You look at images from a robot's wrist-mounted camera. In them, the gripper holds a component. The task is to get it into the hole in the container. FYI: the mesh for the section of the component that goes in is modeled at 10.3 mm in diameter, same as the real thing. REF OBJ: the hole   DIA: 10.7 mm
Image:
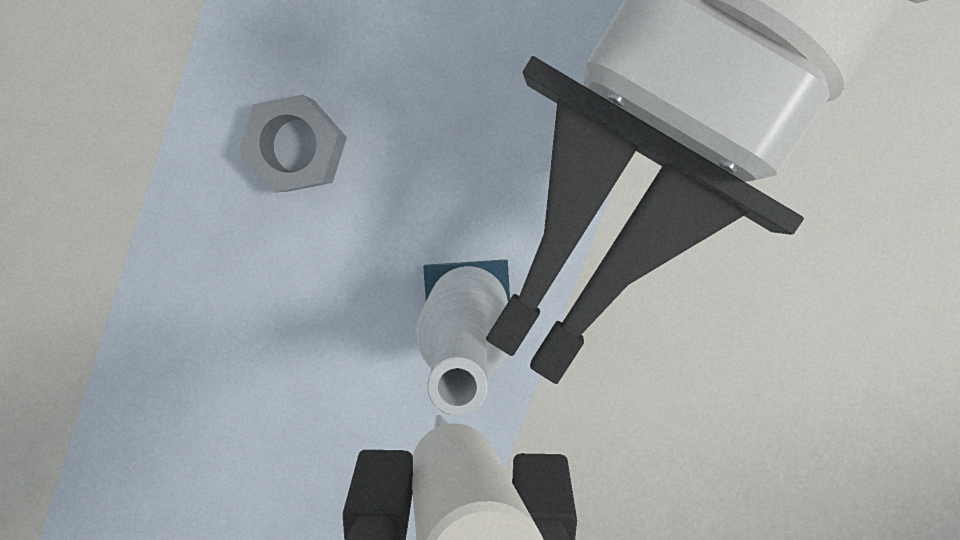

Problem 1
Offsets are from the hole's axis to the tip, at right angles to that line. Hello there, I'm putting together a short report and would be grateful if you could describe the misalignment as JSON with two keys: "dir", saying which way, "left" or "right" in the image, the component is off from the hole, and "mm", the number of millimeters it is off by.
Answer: {"dir": "left", "mm": 3.6}
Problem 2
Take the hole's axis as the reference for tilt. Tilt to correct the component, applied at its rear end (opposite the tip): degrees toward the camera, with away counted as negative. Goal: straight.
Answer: -9°
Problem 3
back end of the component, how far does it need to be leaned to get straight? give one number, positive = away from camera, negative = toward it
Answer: +9°
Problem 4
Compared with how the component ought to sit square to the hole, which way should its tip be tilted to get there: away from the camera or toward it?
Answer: Toward it
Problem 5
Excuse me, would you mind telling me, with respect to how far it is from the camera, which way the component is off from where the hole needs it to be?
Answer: Too far from the camera
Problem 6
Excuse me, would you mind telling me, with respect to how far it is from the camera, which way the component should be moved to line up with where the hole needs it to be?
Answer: Nearer the camera
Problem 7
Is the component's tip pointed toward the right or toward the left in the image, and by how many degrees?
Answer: Toward the left, 6°
